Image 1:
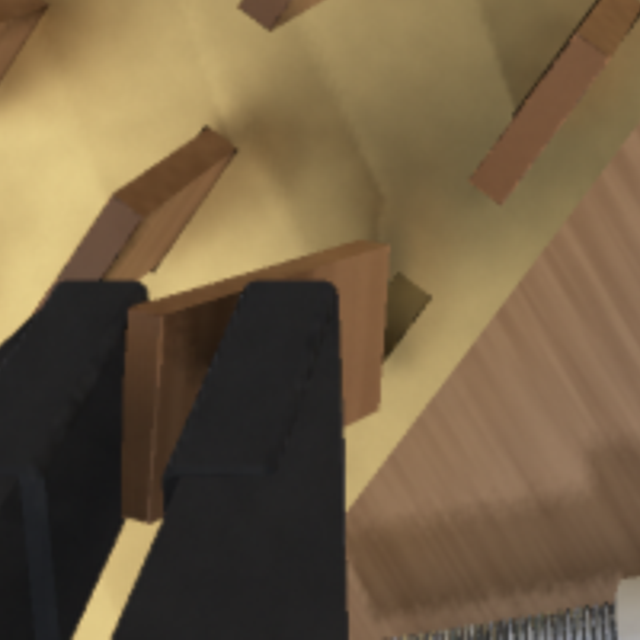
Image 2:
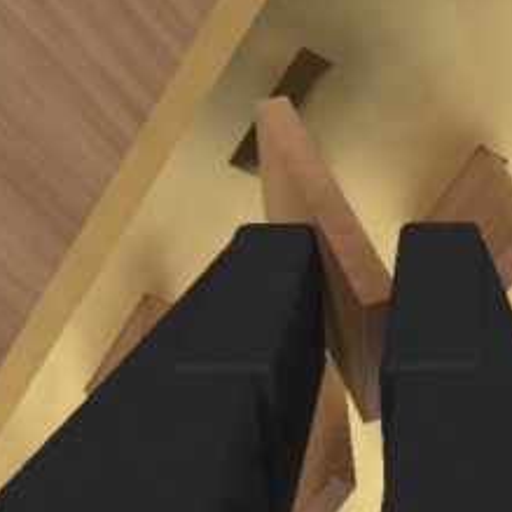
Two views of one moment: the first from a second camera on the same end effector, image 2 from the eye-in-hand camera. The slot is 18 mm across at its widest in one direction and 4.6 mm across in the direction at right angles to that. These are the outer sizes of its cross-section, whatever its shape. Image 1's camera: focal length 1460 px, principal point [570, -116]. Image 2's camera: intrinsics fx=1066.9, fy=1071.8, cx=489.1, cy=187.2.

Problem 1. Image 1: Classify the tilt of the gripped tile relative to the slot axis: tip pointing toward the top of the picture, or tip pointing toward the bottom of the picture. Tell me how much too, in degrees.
Down, 10 degrees
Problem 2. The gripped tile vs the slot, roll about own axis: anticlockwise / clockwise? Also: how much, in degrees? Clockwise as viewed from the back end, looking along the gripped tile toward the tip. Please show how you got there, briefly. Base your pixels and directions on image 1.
Across its tip, its midline runs from [365, 406] to [375, 241]
Matched to the slot, that would run from [327, 383] to [414, 263]
So it's rolled about 35° anticlockwise
Final answer: Anticlockwise, 35 degrees
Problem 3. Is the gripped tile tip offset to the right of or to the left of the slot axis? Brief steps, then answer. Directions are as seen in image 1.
Tip at [370, 324], slot at [370, 346]
Gap along the axis ≈ 3.3 mm
Pushed straight in, it lands at [379, 311]
Its miss has a component of 10.4 px to the right
Scale that way ≈ 8.94 px/mm
Offset = 10.4 / 8.94 = 1.2 mm
Final answer: Right
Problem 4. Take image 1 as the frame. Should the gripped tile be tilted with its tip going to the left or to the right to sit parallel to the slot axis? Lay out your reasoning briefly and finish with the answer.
Tip at [370, 324]
30 mm back along its center line: [182, 397]
If it were straight, that would be at [263, 469]
The difference has a component of 86.0 px to the left
At about 11.01 px/mm, that's 86.0 / 11.01 = 7.8 mm
Its back end leans asin(7.8 / 30) = 15° that way, so its tip points to the right
Final answer: Left
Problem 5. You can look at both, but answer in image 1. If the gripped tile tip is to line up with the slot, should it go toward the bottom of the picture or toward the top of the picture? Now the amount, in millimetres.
Down, 4.0 mm
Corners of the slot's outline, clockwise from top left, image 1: [398, 271], [432, 297], [342, 419], [308, 394]
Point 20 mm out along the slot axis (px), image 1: [305, 437]
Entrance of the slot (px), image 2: [280, 114]
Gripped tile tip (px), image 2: [274, 157]
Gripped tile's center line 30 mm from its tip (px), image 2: [361, 323]
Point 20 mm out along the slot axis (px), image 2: [284, 194]
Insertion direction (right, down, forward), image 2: [-0.19, -0.48, 0.86]
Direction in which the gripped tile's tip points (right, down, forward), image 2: [-0.43, -0.58, 0.69]
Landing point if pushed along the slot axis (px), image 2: [274, 145]
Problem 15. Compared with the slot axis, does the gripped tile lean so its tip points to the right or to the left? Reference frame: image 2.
Left
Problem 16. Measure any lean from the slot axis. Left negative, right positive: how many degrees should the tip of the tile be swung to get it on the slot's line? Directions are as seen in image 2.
16°
